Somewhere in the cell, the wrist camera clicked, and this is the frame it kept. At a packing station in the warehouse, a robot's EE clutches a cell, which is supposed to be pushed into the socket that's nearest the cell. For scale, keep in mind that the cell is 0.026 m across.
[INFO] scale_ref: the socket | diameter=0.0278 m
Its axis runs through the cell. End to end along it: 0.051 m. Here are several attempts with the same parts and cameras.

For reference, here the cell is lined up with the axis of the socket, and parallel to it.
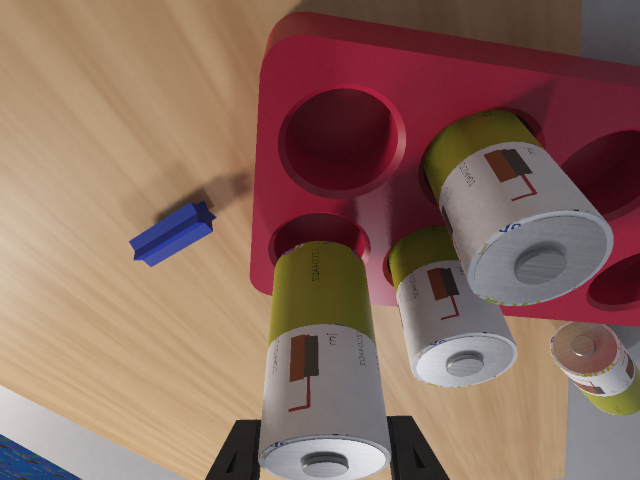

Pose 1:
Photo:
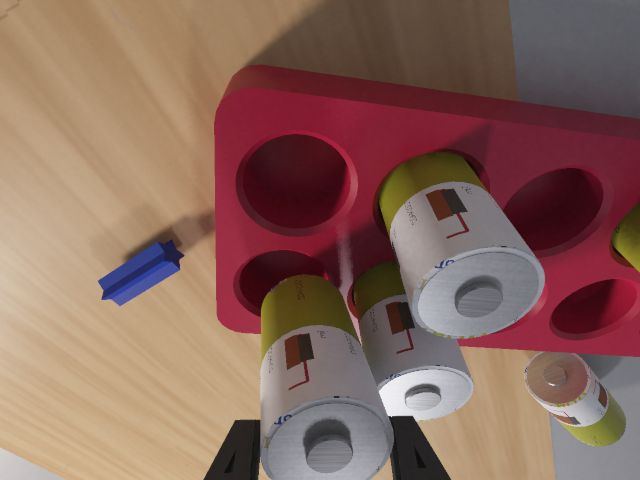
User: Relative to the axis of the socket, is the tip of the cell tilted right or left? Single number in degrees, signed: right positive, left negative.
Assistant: -5
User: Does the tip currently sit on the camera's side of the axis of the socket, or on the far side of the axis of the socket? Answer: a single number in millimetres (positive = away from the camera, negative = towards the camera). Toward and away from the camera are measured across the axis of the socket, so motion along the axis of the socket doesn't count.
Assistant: 5.0
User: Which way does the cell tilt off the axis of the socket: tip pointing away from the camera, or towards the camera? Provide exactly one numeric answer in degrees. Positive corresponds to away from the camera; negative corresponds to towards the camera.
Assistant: 16
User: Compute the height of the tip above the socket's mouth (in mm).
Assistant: 5.3 mm

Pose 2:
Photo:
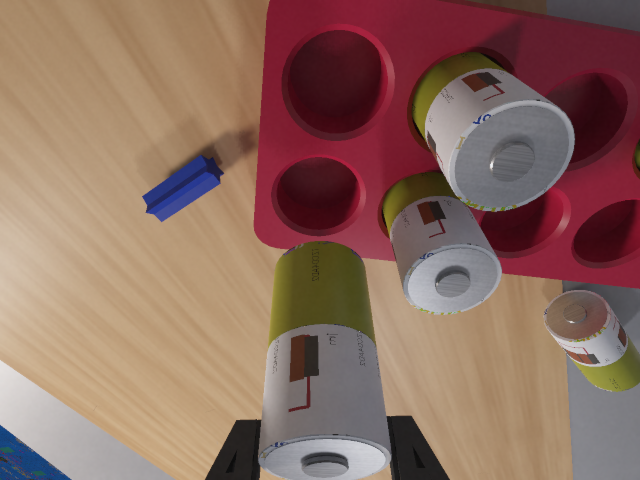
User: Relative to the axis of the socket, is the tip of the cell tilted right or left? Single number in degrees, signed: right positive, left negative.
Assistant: 0
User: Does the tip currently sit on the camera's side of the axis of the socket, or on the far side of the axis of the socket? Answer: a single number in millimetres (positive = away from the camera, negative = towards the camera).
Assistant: 8.6
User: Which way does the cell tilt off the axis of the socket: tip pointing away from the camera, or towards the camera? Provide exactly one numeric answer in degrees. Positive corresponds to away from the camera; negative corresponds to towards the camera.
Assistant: -5
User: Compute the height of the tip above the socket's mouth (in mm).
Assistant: 27.0 mm

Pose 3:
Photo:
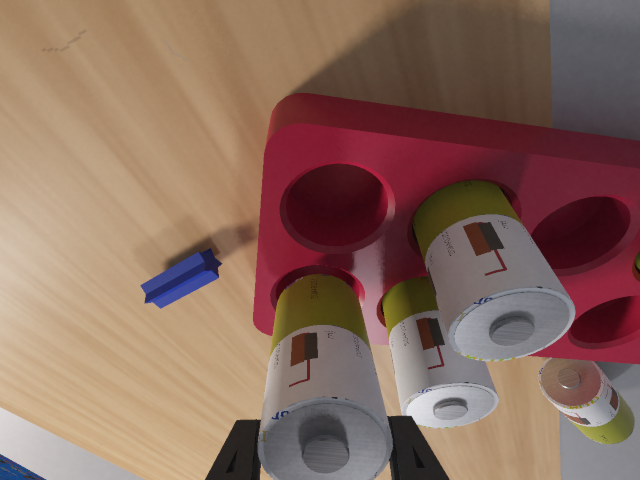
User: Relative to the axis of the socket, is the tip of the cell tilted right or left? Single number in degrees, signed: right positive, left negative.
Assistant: -1
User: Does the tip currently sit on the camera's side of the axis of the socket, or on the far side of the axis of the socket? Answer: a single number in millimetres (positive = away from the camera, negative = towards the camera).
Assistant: -2.9
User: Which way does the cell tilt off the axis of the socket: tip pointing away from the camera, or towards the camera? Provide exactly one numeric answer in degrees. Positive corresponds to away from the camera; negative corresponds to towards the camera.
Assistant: 19
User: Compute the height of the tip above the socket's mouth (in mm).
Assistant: 7.6 mm

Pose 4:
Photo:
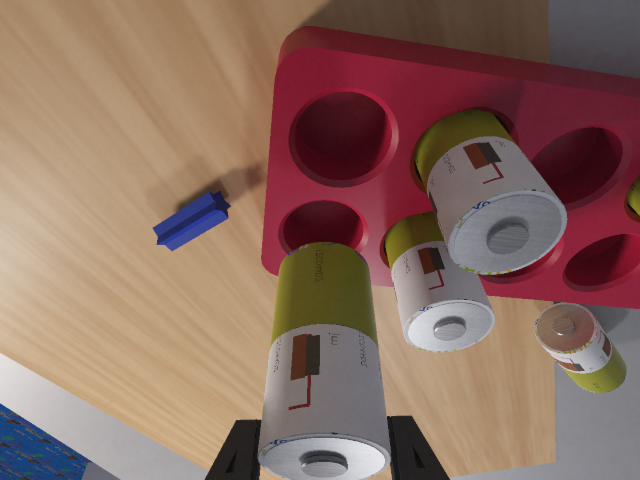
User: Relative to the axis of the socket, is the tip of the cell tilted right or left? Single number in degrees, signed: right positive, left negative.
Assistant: 2
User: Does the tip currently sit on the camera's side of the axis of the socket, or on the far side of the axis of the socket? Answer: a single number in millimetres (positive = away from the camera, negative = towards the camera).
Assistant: -6.2
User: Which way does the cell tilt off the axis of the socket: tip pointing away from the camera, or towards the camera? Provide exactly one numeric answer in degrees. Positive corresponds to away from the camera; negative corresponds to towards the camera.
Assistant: 1
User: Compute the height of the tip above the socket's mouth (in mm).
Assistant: 23.7 mm

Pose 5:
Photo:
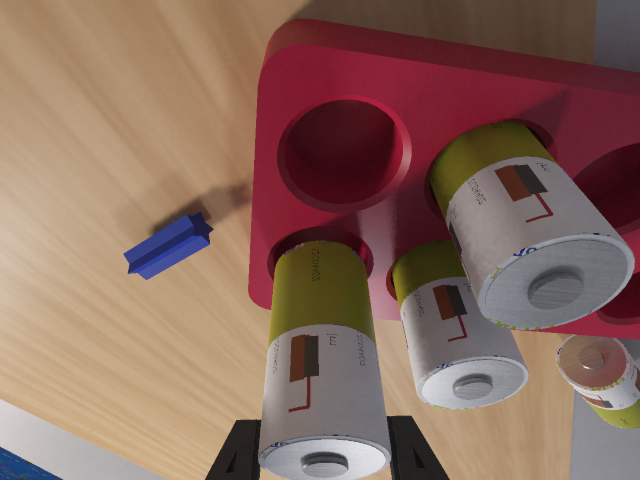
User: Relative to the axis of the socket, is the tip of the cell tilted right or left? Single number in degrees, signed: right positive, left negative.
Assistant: 0
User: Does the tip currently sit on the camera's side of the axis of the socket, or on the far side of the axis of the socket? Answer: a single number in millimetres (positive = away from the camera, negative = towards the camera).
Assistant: -0.2
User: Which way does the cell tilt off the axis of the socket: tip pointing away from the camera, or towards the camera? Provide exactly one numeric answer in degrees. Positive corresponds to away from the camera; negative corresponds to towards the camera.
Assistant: 0
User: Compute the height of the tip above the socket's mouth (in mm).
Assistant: 2.7 mm

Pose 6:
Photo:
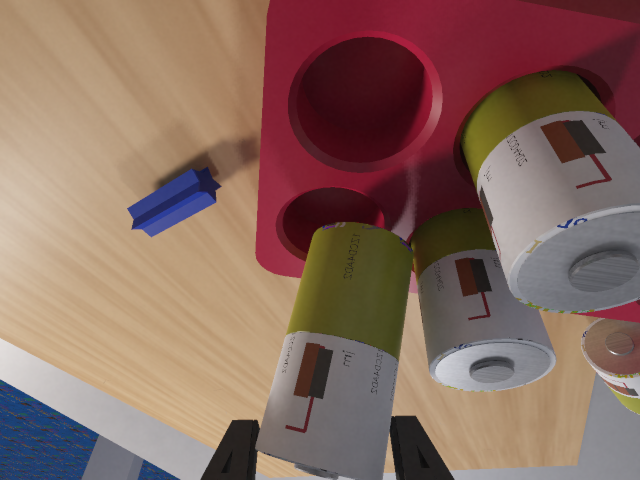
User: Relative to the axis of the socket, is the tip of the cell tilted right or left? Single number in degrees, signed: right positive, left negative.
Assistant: 11
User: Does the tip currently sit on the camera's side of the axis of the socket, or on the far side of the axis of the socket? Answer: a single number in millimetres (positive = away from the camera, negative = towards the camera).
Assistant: -0.5
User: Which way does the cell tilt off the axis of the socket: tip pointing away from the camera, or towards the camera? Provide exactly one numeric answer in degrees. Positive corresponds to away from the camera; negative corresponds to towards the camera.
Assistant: -15
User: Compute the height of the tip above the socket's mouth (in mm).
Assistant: 6.6 mm

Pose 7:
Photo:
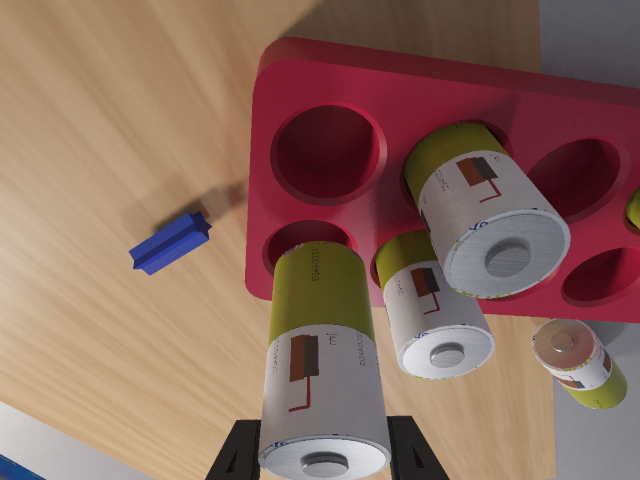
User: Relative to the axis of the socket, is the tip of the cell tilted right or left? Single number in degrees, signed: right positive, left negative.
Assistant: 2
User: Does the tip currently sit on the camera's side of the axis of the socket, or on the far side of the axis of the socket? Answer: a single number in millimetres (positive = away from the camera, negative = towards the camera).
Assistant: -6.1
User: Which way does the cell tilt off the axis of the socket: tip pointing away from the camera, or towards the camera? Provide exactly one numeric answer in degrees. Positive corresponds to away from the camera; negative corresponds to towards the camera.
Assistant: -2
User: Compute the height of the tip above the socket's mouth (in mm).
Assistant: 13.7 mm
